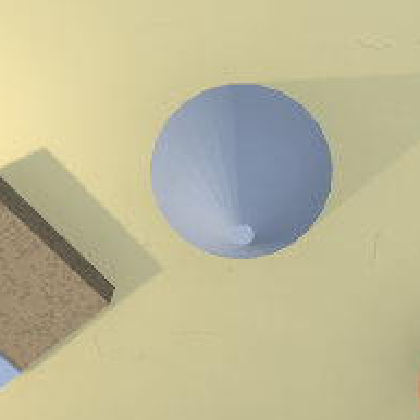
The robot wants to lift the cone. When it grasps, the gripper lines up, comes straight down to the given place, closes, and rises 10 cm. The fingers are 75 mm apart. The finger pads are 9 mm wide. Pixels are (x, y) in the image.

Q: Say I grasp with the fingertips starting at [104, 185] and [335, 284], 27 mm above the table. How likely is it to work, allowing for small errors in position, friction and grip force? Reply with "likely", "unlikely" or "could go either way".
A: could go either way
